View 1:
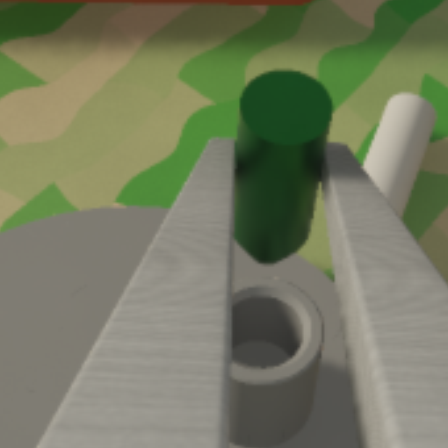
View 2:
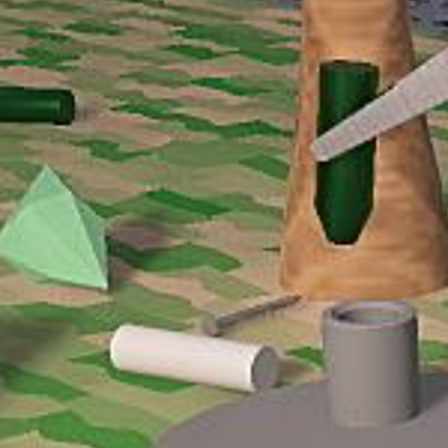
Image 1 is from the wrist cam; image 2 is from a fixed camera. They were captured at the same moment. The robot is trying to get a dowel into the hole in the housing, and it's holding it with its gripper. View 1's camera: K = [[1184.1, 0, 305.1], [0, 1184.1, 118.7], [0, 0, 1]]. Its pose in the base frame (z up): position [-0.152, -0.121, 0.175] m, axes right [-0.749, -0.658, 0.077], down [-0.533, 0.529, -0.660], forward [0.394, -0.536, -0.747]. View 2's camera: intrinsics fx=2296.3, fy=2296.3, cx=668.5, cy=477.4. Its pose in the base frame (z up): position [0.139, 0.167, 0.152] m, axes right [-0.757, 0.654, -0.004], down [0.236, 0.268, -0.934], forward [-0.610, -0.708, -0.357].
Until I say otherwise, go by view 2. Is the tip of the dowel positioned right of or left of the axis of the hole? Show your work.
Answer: Bottom at (342, 241), hole at (368, 311)
Gap along the axis ≈ 13.9 mm
Pushed straight in, it lands at (346, 311)
Its miss has a component of 22.7 px left
Scale that way ≈ 5.22 px/mm
Offset = 22.7 / 5.22 = 4.3 mm
=> Left
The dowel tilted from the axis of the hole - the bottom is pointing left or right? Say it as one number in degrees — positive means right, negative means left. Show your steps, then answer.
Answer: Bottom at (342, 241)
30 mm back along its center line: (348, 85)
If it were straight, that would be at (333, 85)
The difference has a component of 15.2 px right
At about 5.41 px/mm, that's 15.2 / 5.41 = 2.8 mm
Its tail end leans asin(2.8 / 30) = 5° that way, so its bottom points left
=> -5
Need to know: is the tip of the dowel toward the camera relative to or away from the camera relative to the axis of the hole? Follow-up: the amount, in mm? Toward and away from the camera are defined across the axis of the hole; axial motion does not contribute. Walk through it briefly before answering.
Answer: View 2: bottom at (342, 241), hole at (368, 311)
View 1: bottom at (267, 247), hole at (262, 327)
Let g be the gap along the axis, d the offset away from view 2's camera, and s the offset to the right in view 2
s ≈ -4.3 mm
In view 2 it looks 13.7 mm out along the axis: 0.96 g + 0.29 d = 13.7
In view 1 it looks -0.4 mm across the axis (right is positive): 0.94 d + 0.33 s = -0.4
Solving: g = 13.9 mm, d = 1.1 mm
=> 1.1 mm away
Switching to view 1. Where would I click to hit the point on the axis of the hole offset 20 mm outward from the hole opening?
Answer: (269, 249)
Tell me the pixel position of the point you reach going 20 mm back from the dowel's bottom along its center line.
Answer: (277, 169)
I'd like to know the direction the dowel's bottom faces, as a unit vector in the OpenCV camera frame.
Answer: [-0.09, 0.59, 0.80]
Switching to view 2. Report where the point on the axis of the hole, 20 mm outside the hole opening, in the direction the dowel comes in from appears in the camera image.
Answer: (363, 210)
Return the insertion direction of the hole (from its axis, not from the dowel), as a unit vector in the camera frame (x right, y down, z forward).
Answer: [0.00, 0.93, 0.36]
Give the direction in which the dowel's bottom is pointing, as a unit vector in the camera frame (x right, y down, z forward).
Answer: [-0.09, 0.93, 0.35]
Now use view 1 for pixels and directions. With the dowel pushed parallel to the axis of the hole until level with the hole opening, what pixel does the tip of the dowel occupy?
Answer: (262, 301)
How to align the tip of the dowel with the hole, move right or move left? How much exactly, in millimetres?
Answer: 0.4 mm right
